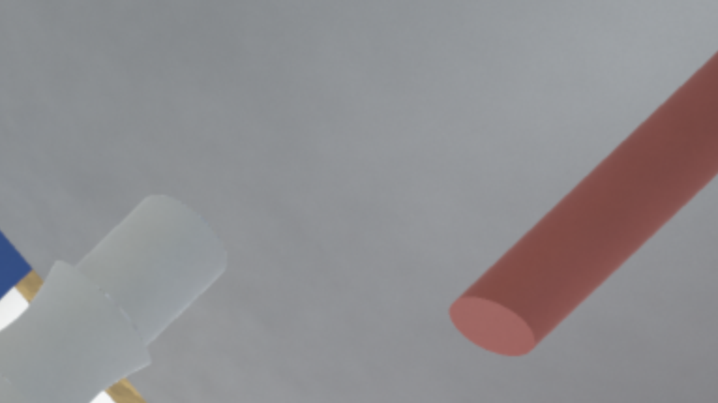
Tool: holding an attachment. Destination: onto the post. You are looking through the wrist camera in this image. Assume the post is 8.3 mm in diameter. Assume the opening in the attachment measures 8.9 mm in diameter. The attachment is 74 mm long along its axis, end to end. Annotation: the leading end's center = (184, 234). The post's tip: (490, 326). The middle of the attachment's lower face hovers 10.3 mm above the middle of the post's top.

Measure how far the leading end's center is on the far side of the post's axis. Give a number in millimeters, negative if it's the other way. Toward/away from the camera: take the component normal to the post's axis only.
4.7
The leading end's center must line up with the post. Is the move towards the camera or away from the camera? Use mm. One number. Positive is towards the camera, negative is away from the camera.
4.7
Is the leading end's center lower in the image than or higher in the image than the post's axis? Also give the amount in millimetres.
higher, 29.5 mm
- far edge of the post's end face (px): (467, 338)
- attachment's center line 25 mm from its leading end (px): (32, 381)
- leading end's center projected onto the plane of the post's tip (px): (248, 173)
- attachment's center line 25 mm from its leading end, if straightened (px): (32, 381)
